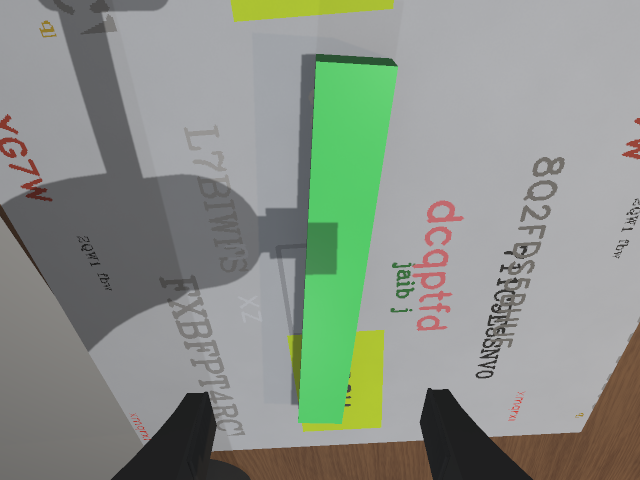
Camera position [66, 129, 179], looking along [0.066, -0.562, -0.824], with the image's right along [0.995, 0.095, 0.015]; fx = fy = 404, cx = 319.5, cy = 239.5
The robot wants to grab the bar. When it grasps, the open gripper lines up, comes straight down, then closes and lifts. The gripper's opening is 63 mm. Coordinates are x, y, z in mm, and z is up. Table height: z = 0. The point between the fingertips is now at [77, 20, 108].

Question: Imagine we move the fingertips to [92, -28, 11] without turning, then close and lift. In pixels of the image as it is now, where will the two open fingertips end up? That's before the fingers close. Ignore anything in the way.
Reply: [279, 303] and [390, 302]

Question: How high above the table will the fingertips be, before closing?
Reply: 11 mm

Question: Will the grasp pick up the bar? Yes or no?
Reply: Yes
